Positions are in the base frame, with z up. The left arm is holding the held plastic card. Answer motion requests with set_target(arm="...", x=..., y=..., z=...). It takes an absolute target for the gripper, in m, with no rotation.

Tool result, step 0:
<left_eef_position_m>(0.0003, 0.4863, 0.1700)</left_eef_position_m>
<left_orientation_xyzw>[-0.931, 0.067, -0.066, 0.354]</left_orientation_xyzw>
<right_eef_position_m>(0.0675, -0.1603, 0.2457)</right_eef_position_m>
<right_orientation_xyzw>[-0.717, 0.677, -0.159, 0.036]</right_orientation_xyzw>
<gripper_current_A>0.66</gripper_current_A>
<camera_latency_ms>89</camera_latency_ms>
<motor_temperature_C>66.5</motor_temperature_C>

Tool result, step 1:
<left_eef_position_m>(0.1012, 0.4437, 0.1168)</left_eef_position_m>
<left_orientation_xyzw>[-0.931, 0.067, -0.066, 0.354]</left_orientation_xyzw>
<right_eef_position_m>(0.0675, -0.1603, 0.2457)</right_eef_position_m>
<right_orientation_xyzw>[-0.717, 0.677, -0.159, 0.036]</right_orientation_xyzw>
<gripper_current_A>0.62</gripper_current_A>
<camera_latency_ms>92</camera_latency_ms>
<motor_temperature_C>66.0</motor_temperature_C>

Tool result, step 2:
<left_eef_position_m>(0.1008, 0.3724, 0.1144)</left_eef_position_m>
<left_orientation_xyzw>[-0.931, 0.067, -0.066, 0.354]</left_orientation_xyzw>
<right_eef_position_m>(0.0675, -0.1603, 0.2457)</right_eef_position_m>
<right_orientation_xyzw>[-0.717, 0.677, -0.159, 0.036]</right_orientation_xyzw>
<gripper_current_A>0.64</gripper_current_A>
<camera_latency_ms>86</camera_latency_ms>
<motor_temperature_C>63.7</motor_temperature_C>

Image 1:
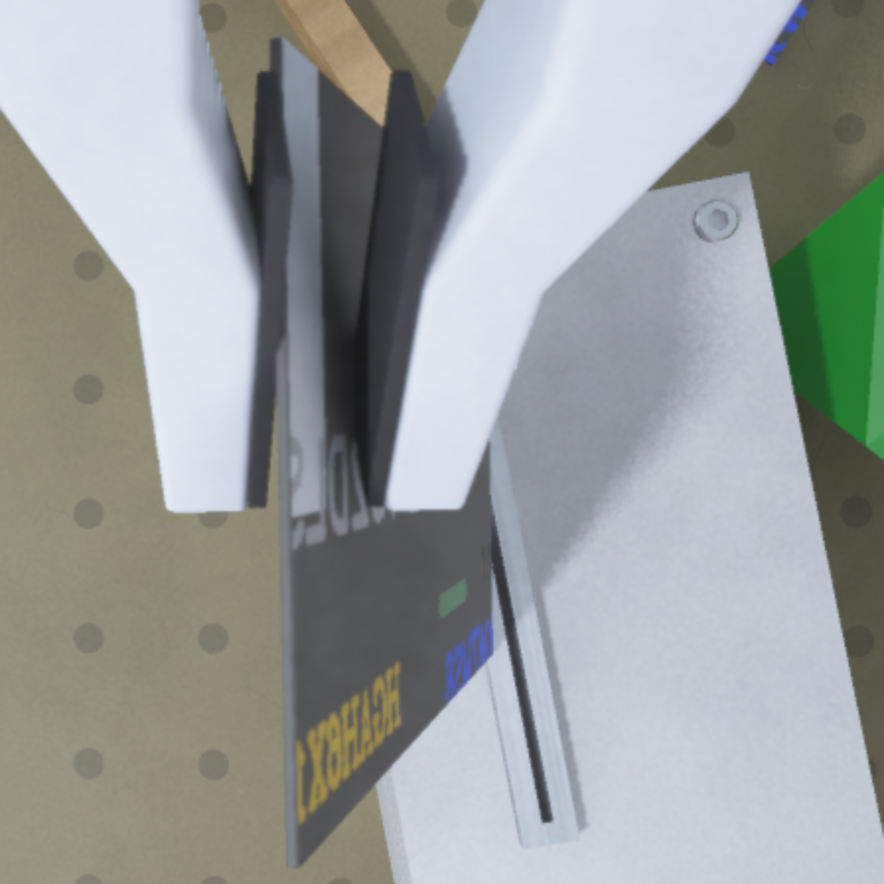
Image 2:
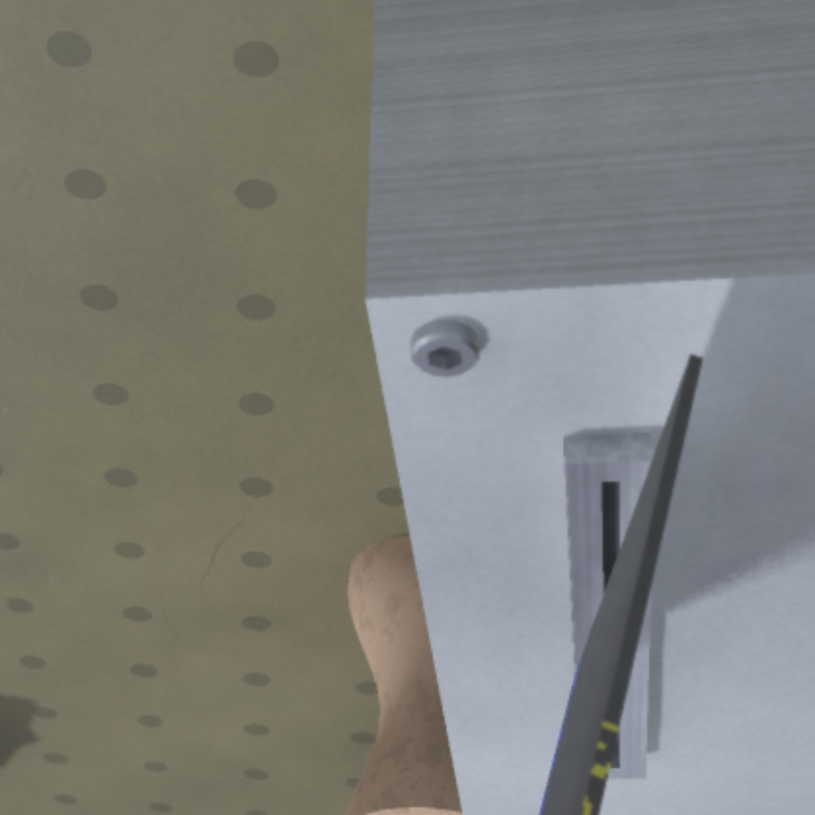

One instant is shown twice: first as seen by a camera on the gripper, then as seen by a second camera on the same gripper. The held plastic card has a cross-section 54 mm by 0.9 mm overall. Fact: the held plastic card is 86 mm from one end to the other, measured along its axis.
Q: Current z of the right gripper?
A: 0.2457 m
